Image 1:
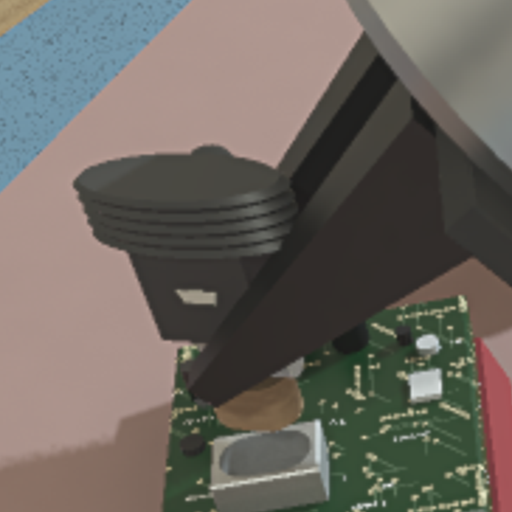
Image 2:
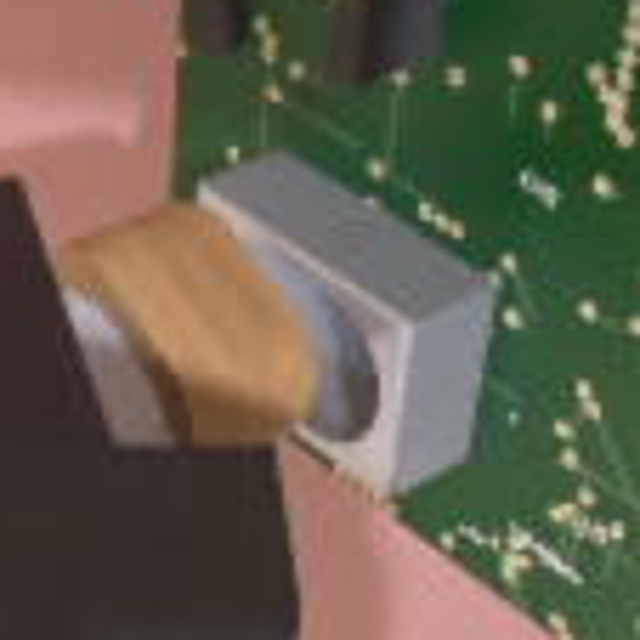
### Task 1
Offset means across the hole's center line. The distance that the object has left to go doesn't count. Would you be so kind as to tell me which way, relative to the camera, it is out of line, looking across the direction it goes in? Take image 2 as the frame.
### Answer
Toward the camera

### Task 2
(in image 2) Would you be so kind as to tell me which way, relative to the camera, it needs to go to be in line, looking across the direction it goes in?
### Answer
Away from the camera

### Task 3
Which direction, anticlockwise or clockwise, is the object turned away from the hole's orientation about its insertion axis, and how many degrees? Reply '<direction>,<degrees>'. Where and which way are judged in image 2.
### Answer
clockwise,24

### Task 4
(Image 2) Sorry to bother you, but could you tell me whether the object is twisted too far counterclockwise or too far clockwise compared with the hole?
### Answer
Clockwise

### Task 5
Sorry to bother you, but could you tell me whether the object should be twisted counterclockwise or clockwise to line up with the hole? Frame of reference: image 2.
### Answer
Counterclockwise

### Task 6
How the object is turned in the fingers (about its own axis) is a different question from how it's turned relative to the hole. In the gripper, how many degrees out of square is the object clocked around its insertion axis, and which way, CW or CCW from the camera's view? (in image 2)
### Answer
24° CW

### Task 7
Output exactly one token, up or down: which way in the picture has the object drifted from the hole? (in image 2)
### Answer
up

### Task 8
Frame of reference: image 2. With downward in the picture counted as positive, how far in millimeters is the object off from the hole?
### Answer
-3.0 mm

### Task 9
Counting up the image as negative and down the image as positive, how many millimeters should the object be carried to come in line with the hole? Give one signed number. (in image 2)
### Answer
+3.0 mm
